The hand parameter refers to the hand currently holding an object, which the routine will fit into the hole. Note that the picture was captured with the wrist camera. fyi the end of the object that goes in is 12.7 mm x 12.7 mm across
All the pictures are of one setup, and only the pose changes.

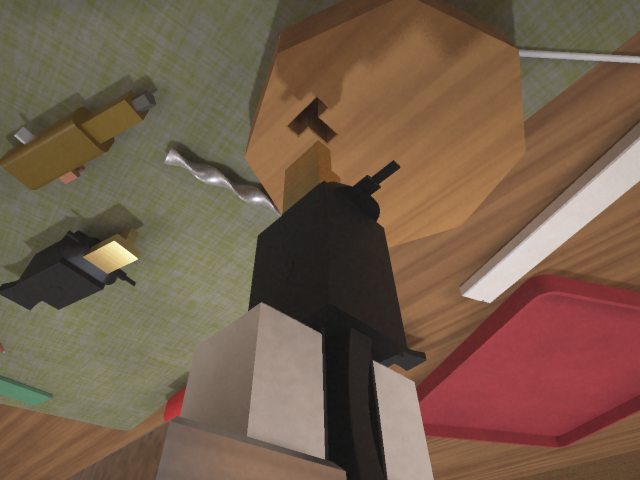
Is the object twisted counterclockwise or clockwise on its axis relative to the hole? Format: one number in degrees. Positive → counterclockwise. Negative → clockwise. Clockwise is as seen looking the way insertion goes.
0
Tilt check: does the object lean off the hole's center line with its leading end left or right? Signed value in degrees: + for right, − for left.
0
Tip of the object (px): (318, 168)
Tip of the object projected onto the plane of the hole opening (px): (317, 126)
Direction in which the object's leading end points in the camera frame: [-0.02, -0.71, 0.71]

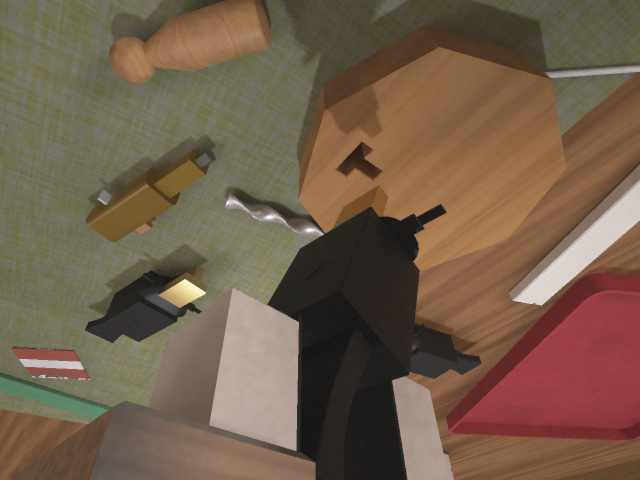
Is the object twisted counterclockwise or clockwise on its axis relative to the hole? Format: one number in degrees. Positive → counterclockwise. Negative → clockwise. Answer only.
-11
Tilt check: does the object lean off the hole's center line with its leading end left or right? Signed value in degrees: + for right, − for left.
13
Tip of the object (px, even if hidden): (374, 212)
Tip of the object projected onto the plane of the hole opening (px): (365, 160)
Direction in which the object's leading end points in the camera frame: [0.26, -0.50, 0.82]

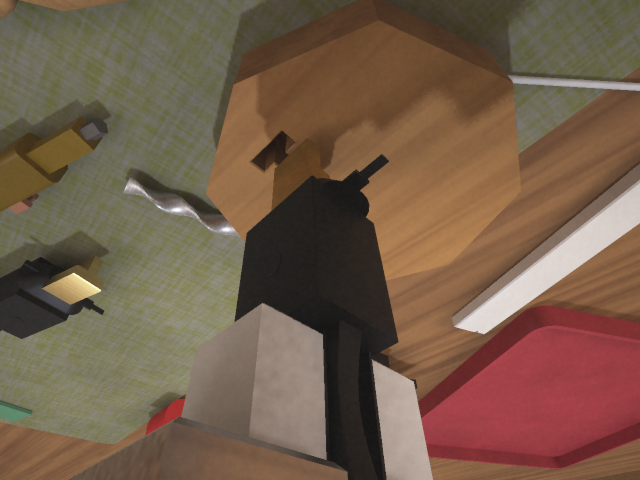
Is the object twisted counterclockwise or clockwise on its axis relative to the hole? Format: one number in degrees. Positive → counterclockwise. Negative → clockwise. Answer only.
0
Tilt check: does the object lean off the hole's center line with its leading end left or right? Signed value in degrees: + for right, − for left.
-2
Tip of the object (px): (308, 166)
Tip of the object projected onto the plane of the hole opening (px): (308, 160)
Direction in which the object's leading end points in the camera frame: [-0.04, -0.69, 0.72]

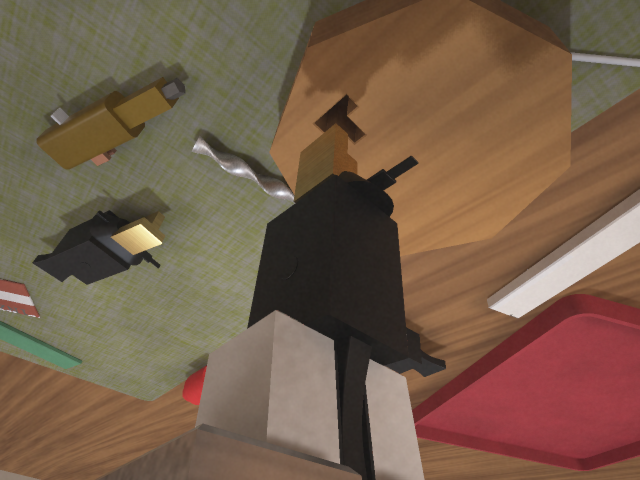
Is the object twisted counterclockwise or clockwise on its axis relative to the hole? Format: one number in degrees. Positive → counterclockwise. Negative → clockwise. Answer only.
0
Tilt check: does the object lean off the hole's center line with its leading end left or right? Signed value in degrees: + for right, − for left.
-2
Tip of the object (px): (335, 151)
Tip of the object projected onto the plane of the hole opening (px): (339, 114)
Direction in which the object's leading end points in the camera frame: [0.06, -0.77, 0.63]

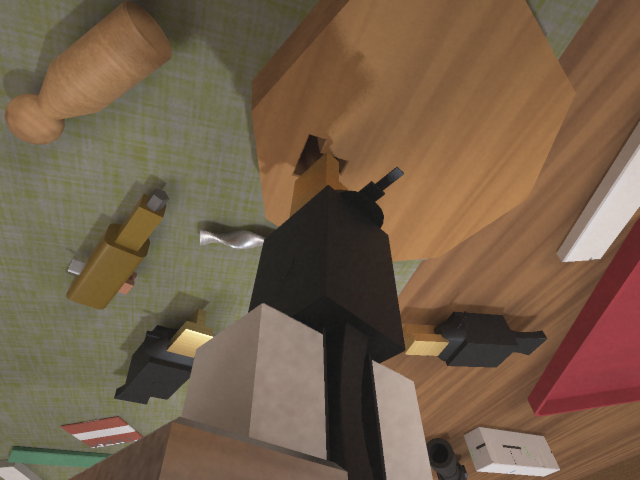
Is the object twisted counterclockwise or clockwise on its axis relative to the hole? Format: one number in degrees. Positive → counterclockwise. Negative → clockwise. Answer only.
-22
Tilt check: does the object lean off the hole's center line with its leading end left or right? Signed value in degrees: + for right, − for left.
8
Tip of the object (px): (327, 179)
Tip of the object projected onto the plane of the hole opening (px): (325, 168)
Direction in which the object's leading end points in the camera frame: [0.04, -0.65, 0.76]

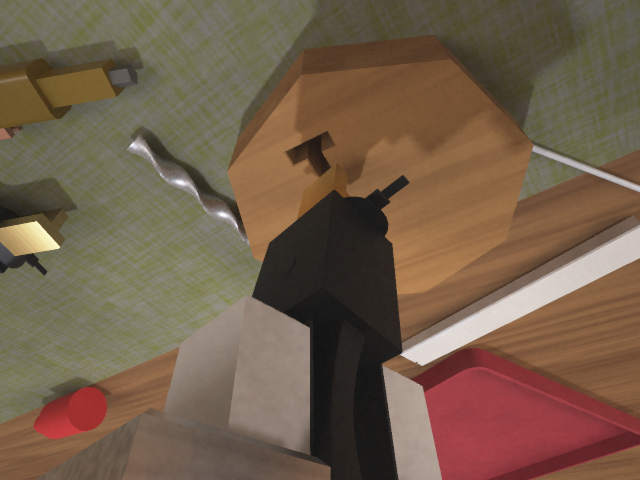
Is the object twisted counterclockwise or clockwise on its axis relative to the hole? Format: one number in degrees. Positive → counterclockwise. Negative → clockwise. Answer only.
17
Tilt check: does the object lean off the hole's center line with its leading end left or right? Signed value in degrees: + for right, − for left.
5
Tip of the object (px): (336, 191)
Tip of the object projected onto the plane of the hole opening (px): (335, 178)
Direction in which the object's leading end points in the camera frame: [0.09, -0.59, 0.81]

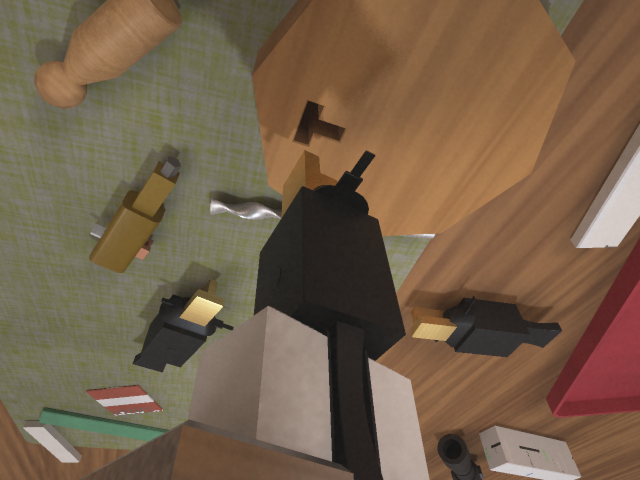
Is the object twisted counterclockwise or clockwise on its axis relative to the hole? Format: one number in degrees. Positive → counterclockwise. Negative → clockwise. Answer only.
-9
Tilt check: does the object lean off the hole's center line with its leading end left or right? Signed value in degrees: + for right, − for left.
-1
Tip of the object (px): (314, 176)
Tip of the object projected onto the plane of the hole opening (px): (313, 146)
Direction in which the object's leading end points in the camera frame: [-0.04, -0.67, 0.74]

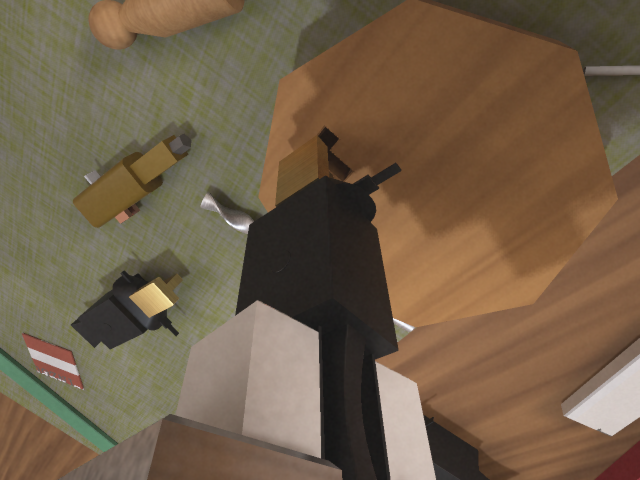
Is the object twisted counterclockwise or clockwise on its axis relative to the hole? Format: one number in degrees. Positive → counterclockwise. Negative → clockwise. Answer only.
-17
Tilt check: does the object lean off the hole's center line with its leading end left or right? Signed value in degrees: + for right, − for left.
-18
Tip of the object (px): (312, 163)
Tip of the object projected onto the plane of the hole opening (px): (316, 158)
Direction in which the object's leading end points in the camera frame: [-0.02, -0.71, 0.71]
